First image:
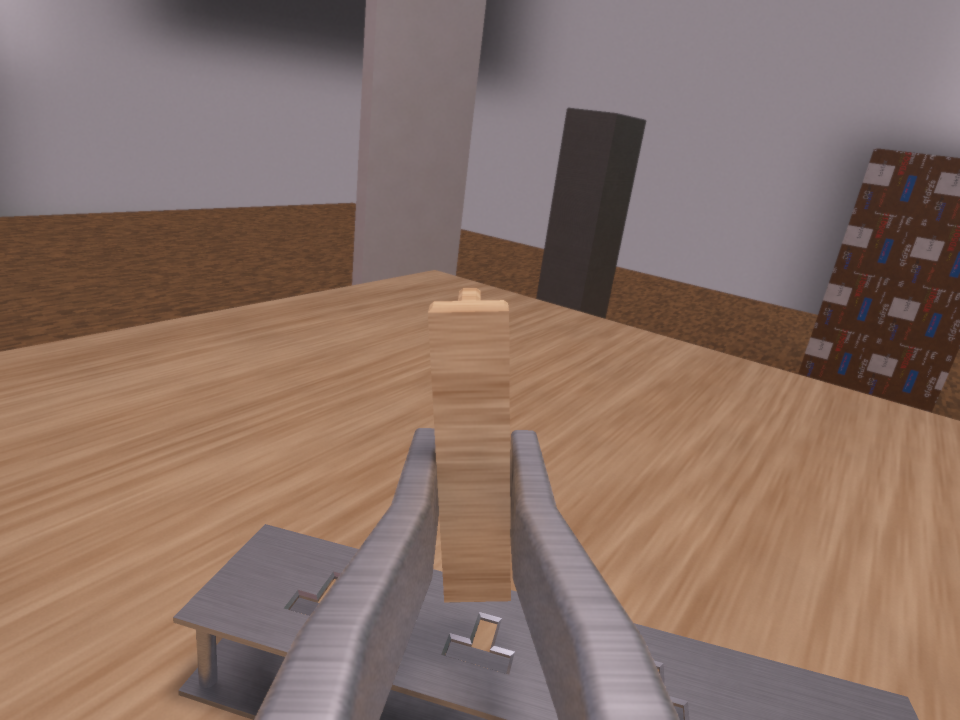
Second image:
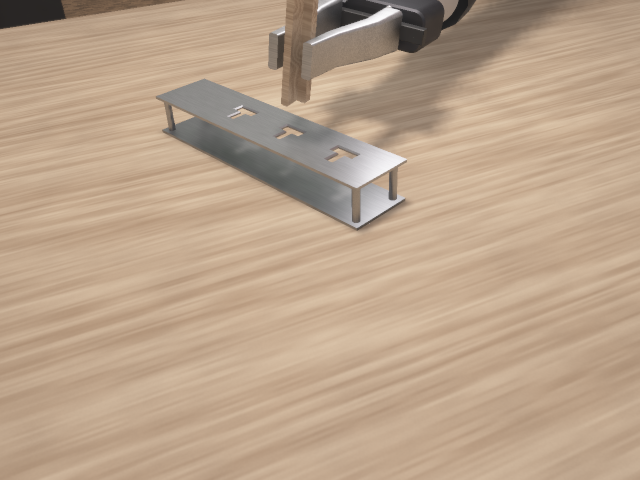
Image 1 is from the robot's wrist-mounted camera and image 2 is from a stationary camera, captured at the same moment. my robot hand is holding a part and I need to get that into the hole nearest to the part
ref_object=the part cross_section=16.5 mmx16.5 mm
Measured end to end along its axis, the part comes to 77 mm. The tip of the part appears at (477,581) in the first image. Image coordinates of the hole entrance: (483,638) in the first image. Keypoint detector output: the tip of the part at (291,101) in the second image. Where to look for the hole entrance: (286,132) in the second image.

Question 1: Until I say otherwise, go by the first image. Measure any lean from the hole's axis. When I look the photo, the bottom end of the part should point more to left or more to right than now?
left

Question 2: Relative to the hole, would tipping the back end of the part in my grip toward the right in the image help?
Yes

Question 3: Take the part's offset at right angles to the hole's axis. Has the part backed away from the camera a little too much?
No

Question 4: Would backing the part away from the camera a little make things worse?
No

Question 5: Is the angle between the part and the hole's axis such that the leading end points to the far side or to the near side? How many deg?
1.1 degrees to the far side

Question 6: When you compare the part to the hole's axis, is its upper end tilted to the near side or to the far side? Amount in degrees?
1.1 degrees to the near side

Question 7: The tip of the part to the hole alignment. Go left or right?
Right

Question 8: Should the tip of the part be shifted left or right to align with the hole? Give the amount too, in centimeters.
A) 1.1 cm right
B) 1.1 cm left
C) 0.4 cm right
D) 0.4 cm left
C

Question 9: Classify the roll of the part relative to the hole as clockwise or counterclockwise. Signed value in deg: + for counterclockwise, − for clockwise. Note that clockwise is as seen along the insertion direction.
13.8

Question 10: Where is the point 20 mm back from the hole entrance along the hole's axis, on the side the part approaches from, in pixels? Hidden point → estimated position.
(492,580)

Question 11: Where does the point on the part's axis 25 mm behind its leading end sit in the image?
(475,500)

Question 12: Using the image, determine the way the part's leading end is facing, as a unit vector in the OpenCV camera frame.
[0.02, 0.93, 0.37]

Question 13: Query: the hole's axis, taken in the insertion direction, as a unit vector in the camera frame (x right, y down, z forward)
[-0.13, 0.92, 0.36]

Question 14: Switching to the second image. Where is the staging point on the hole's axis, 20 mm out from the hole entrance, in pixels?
(284,103)

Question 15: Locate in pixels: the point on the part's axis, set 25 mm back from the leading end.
(294,63)

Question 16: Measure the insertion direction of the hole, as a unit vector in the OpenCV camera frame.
[0.04, 0.81, 0.58]

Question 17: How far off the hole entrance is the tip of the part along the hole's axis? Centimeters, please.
2.1 cm

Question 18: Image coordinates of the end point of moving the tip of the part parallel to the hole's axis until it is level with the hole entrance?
(293,132)

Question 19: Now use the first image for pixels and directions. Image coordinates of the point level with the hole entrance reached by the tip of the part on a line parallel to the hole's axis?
(468,642)

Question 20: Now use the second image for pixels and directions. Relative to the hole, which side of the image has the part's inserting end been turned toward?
Left

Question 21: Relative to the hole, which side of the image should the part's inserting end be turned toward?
Right
